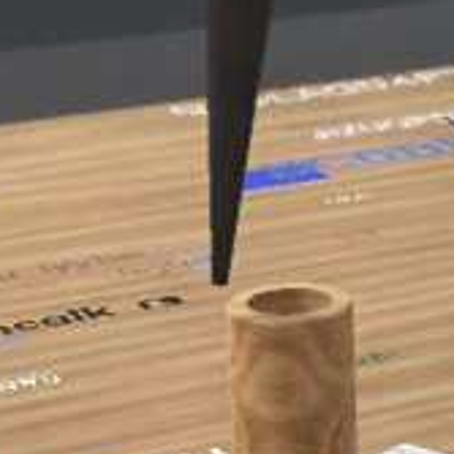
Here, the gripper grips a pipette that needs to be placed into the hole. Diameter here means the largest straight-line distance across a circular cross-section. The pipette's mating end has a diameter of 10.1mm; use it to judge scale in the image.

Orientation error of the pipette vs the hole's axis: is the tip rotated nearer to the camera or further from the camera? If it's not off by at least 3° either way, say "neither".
Further

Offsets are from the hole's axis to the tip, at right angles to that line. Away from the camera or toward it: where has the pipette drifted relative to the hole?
Toward it

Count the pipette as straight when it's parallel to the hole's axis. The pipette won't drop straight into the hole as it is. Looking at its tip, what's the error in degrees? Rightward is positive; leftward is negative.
-6°

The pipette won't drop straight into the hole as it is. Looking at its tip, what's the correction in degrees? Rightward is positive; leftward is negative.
+6°
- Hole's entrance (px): [289, 301]
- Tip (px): [219, 282]
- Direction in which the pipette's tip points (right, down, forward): [-0.10, 0.90, 0.42]
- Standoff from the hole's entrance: 4 mm
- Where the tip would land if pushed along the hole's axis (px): [221, 317]
